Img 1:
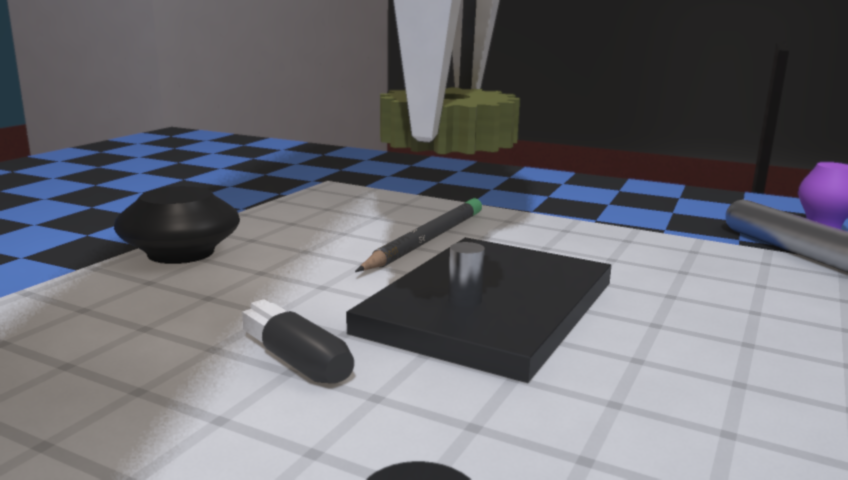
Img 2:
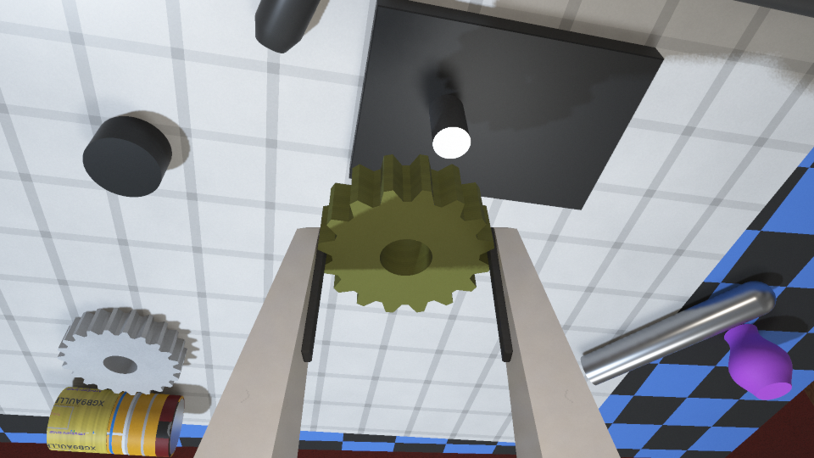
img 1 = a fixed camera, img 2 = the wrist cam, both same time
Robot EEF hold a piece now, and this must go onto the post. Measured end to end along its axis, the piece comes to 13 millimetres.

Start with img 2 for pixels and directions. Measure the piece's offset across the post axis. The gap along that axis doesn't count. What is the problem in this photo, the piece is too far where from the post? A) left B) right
A
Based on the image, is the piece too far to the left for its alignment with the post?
Yes
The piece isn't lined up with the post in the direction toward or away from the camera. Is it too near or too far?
Too near
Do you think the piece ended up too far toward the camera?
Yes
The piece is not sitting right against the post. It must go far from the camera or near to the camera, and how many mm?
Far from the camera, by 5.6 mm.
